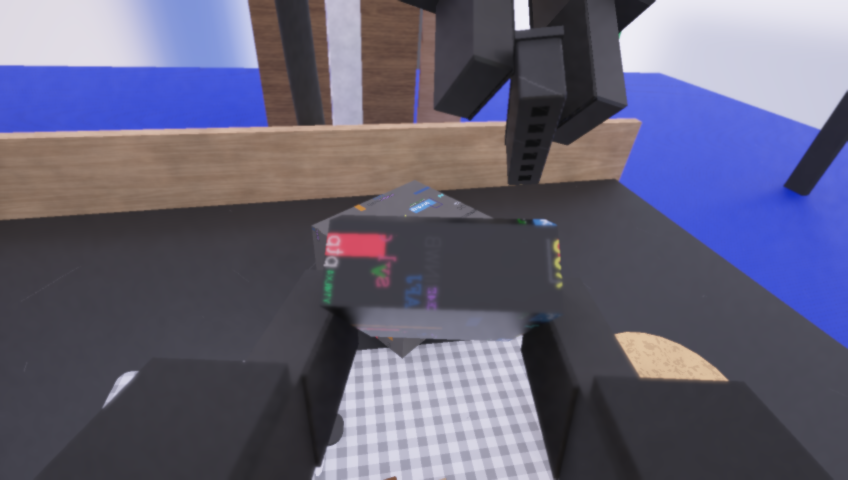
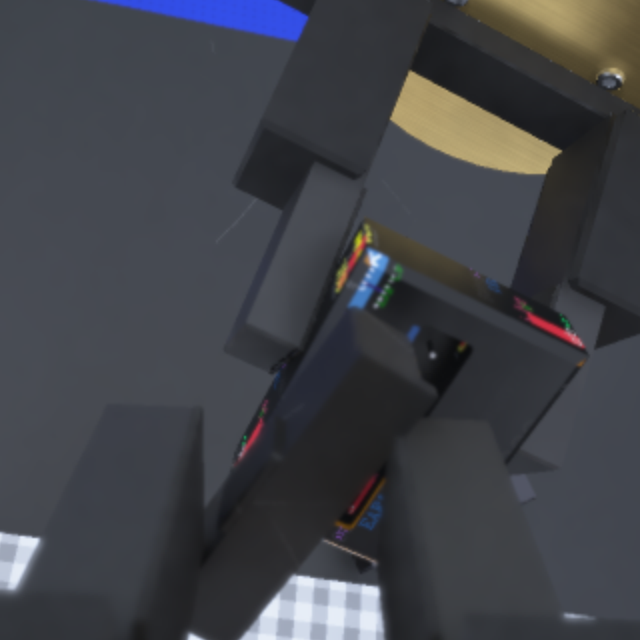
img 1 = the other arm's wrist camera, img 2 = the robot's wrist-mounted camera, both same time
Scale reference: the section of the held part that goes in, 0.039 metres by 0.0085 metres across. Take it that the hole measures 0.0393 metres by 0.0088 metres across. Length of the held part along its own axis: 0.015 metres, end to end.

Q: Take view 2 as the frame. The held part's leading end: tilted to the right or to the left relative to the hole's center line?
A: left

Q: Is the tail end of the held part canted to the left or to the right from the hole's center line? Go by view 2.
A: right

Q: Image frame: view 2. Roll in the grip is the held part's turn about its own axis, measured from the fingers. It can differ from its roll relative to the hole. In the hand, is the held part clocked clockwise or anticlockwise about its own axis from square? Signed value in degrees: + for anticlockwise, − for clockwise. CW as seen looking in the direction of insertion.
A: -30.2

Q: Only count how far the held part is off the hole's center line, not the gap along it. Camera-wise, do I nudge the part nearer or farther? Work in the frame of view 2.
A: farther

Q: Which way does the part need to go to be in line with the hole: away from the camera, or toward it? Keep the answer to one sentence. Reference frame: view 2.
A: It needs to go away from the camera.

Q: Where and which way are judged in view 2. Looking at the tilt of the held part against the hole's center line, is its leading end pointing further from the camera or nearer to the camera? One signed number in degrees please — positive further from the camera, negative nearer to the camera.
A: 1.8

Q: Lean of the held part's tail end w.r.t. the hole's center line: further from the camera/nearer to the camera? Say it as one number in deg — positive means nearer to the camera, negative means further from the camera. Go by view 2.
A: 1.8

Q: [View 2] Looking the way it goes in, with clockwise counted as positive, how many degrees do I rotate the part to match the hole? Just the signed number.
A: -6.2

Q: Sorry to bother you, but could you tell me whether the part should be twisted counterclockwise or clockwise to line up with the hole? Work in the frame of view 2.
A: Counterclockwise
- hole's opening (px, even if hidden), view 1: (449, 257)
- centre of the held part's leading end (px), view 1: (531, 150)
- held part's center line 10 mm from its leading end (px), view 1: (528, 112)
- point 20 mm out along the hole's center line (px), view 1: (450, 178)
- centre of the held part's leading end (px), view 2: (292, 442)
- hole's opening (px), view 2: (384, 434)
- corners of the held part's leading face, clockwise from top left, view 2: (352, 302), (413, 339), (241, 562), (185, 534)
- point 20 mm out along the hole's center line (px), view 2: (391, 516)
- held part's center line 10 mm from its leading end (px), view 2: (290, 490)
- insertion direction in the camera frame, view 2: [0.06, -0.45, 0.89]
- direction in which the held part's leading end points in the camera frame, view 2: [0.02, -0.42, 0.91]
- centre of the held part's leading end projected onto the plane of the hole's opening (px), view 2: (301, 352)
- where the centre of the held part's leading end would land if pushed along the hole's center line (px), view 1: (536, 250)

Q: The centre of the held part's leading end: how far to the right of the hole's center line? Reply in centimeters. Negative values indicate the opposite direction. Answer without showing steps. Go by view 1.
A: 1.88

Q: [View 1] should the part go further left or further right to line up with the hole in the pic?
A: further left

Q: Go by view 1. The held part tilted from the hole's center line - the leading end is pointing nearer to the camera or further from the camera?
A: further
